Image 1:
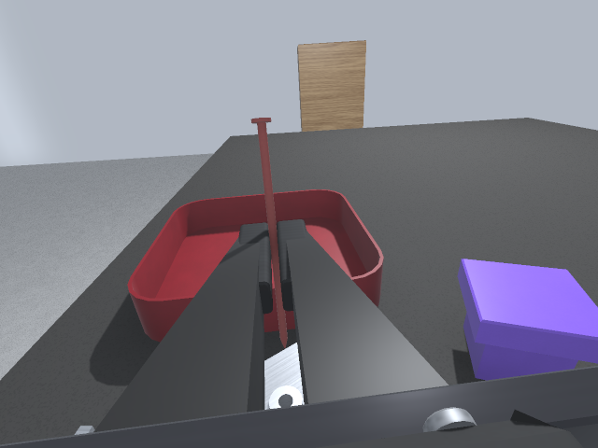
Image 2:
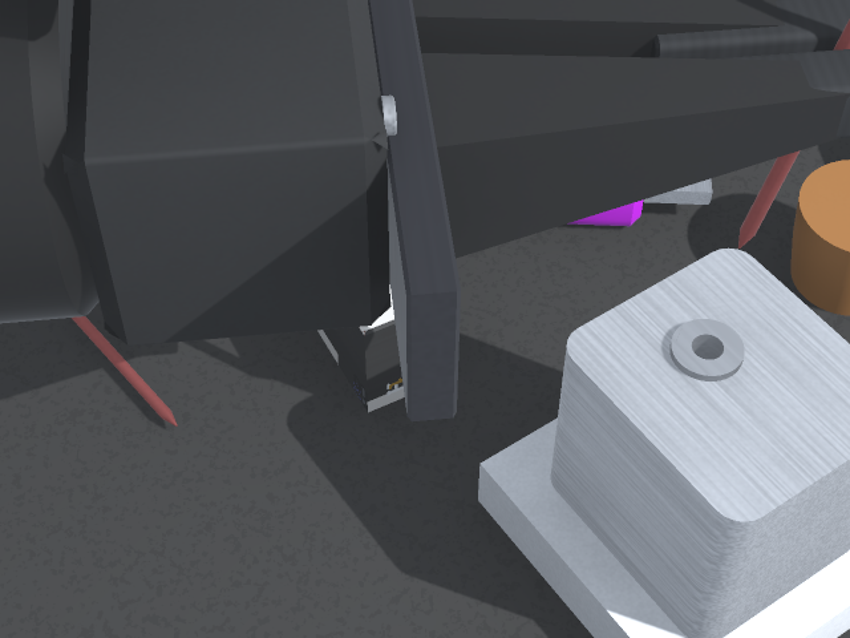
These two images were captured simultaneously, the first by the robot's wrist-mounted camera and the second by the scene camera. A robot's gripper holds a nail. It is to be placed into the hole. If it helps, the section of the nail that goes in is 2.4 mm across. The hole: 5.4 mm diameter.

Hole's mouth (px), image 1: [285, 401]
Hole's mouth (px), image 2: [707, 346]
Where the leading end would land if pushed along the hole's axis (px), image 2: [712, 354]

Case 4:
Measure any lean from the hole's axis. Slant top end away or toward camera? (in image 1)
toward
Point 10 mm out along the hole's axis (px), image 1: [283, 383]
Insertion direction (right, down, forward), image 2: [0.00, 0.64, 0.77]
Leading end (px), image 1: [284, 347]

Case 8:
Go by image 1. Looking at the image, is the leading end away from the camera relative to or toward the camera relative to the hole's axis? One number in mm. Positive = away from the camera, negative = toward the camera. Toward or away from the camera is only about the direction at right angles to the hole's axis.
0
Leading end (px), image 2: [739, 247]
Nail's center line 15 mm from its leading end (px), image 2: [775, 178]
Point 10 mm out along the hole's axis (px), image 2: [716, 308]

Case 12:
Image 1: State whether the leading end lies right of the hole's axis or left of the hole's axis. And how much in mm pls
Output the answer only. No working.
Right, 2 mm

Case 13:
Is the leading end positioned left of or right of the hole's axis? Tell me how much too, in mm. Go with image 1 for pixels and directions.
Right, 2 mm
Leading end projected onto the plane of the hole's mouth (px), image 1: [290, 399]
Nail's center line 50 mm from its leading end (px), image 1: [269, 198]

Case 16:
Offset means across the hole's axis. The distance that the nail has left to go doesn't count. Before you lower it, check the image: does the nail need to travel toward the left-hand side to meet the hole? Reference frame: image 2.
Yes
